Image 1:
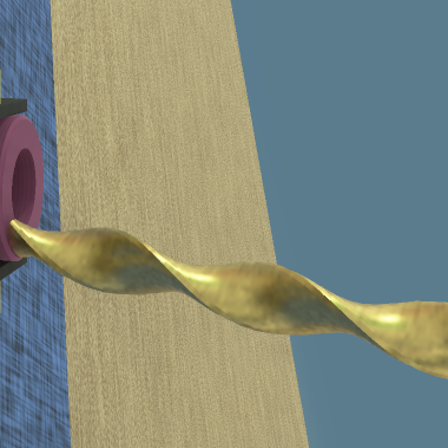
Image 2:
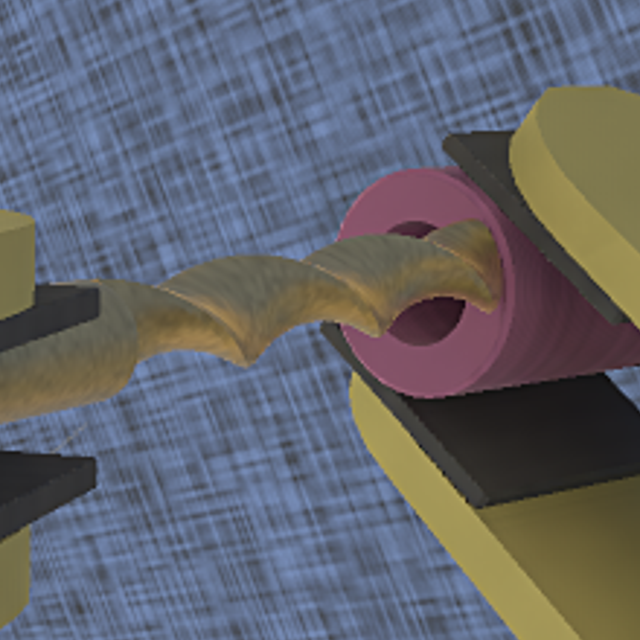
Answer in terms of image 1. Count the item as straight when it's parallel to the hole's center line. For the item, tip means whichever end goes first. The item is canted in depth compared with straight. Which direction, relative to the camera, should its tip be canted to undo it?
Toward the camera
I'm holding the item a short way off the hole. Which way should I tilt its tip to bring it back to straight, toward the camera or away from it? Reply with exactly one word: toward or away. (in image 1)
toward
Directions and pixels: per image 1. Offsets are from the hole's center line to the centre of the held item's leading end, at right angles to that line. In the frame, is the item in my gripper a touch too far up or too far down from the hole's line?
down
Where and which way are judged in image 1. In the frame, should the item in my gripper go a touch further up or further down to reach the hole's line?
up
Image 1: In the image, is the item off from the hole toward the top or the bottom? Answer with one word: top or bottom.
bottom
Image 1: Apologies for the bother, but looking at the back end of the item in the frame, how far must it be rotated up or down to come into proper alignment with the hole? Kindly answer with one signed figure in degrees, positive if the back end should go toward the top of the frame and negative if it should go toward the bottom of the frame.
+8°
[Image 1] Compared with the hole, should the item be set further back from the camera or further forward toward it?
Further back
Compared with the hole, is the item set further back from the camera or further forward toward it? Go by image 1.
Further forward
